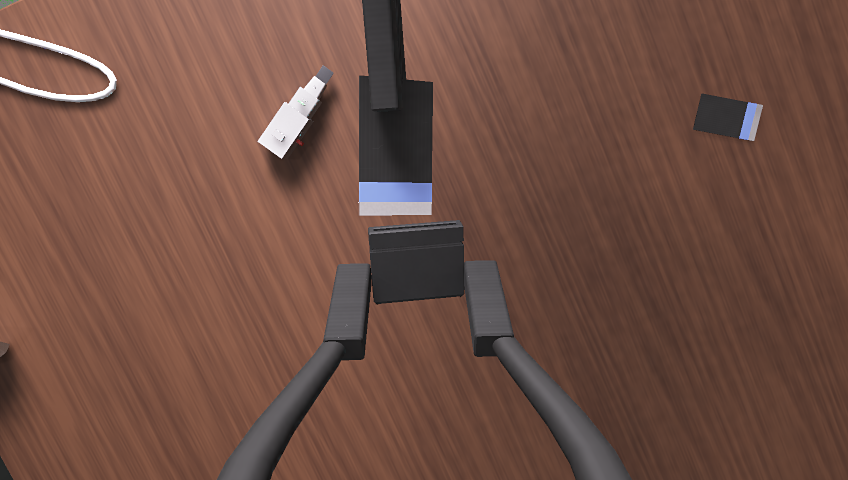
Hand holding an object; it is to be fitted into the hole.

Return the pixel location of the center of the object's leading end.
(396, 215)

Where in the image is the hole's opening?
(415, 226)

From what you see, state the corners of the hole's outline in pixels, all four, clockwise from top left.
(373, 228), (455, 221), (456, 224), (374, 230)

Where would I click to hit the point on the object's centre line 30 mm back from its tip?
(396, 116)

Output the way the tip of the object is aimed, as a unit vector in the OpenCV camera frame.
[-0.01, 1.00, 0.10]

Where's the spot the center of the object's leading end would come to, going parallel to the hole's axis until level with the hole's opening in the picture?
(396, 221)

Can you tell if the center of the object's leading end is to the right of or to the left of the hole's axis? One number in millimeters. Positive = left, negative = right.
5.7

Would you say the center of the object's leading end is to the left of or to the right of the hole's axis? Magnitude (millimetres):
Left, 5.7 mm

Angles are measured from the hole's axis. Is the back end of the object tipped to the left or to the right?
right

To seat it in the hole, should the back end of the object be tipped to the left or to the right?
left

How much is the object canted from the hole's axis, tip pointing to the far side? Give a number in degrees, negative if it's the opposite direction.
-15

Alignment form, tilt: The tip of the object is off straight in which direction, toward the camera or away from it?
The tip is off straight by 15° toward the camera.

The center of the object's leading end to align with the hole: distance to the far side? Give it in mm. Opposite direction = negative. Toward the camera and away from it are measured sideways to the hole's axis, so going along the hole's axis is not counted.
-5.6

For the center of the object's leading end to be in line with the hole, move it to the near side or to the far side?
Near side

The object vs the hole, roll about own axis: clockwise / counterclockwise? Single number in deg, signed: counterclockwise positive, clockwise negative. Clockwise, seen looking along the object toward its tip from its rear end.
16

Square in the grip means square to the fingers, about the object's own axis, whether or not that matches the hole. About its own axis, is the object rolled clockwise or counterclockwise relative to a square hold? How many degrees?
Counterclockwise, 29°
